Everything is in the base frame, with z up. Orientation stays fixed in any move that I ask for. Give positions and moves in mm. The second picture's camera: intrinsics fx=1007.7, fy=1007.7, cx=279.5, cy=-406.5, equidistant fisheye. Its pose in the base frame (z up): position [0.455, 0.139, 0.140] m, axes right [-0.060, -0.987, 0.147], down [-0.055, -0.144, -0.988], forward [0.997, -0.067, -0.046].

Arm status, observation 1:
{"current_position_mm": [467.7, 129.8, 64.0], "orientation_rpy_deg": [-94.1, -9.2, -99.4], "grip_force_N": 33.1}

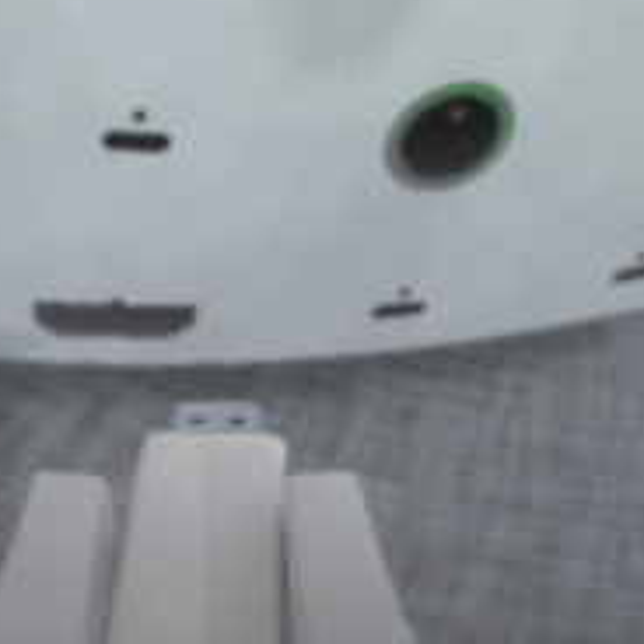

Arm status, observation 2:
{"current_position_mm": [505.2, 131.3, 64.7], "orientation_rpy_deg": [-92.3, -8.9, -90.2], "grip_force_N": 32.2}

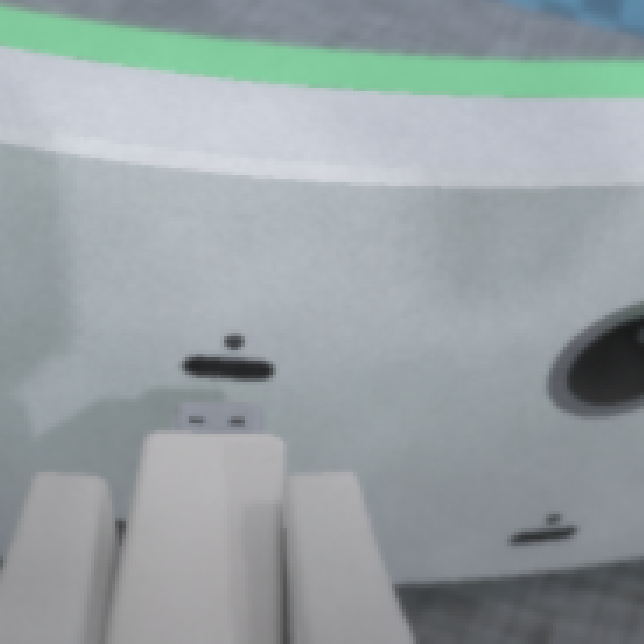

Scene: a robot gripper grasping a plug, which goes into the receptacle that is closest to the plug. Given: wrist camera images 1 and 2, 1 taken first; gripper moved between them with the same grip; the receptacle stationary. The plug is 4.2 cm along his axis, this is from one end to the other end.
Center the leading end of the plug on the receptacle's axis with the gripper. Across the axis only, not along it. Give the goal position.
[505.2, 130.2, 64.1]
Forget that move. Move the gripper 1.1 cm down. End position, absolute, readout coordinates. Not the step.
[505.2, 131.3, 53.7]
